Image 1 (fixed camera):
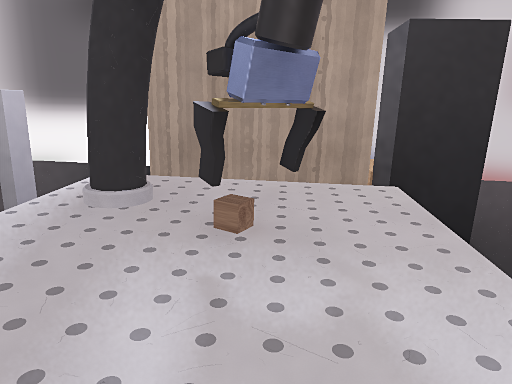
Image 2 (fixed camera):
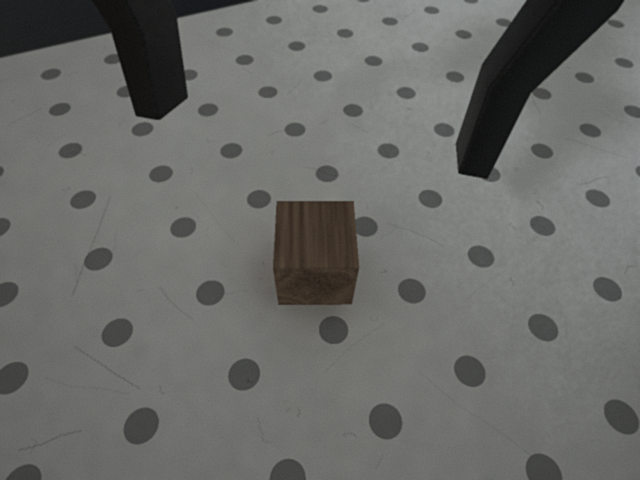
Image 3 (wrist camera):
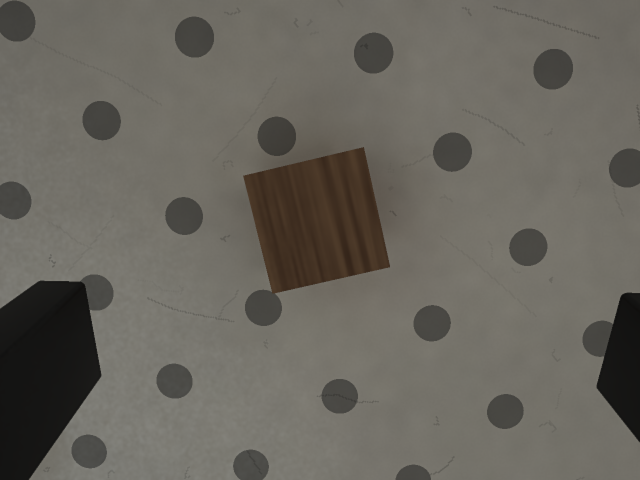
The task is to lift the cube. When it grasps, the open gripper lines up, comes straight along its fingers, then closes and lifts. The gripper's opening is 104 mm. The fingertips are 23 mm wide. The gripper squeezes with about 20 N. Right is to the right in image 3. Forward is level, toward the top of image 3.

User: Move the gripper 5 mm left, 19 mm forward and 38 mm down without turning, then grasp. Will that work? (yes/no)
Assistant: yes
